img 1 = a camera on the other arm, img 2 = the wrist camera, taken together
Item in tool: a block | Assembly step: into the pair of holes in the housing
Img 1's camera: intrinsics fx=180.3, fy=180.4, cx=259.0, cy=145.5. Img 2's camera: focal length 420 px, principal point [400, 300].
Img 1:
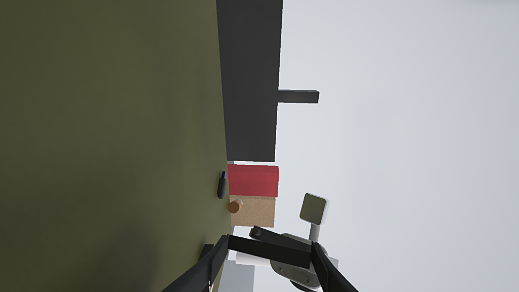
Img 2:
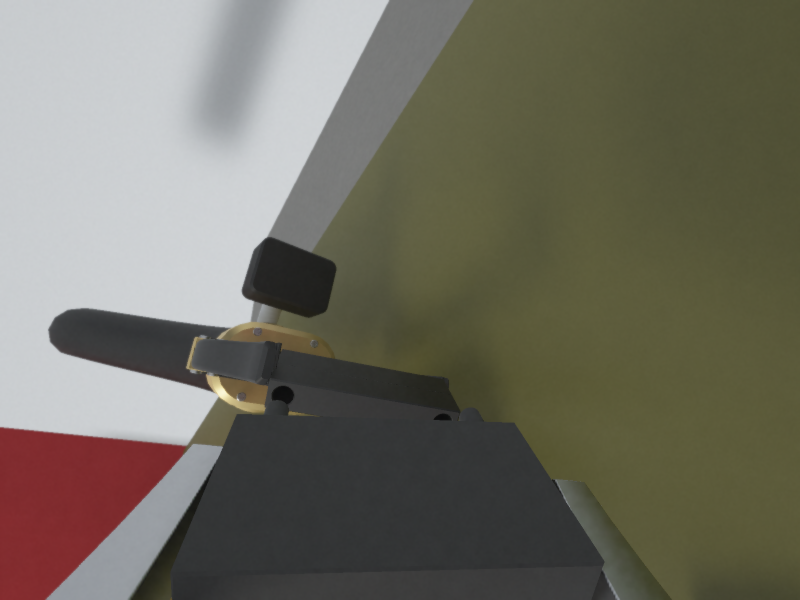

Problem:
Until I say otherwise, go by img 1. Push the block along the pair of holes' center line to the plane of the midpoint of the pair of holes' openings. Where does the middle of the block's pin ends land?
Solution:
[275, 238]

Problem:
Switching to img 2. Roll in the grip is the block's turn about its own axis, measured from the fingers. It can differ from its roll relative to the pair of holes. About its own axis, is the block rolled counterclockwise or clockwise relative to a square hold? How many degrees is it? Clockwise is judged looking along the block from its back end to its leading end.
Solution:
0 degrees

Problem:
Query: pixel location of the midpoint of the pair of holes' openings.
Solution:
[365, 410]

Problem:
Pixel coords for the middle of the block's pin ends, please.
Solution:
[376, 412]

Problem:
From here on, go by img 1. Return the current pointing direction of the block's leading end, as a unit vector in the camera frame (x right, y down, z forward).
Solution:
[-0.26, -0.56, -0.78]

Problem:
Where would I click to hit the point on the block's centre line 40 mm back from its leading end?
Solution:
[286, 246]

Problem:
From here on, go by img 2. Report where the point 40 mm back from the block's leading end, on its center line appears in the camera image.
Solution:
[395, 555]

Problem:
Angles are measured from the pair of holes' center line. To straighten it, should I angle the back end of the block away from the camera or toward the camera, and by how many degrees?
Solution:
Toward the camera, 5 degrees

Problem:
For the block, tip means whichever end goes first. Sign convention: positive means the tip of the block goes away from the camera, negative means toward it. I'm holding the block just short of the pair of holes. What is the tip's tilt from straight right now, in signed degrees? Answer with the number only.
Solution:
-5

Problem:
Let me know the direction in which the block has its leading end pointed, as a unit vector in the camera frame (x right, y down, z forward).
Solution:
[-0.13, -0.31, 0.94]

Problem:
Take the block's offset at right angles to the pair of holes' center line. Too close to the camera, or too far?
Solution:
Too close.

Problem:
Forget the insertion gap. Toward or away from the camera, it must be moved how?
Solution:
Away from the camera

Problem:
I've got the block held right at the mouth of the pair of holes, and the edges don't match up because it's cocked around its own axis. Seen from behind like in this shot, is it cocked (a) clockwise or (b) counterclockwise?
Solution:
b

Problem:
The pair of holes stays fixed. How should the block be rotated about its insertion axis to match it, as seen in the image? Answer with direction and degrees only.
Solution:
clockwise 8 degrees

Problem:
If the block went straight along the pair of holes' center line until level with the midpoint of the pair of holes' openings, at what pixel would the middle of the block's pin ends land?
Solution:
[372, 382]

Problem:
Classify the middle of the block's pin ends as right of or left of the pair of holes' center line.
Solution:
right

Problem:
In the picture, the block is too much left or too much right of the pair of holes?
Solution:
Too much right

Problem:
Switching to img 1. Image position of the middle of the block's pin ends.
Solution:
[280, 240]

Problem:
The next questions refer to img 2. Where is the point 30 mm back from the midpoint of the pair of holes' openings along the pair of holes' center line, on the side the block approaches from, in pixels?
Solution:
[371, 475]

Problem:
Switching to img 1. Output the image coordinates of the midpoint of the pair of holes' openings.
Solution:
[273, 251]

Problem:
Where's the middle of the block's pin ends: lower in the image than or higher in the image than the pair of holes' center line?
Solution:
higher

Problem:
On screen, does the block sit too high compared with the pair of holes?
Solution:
Yes
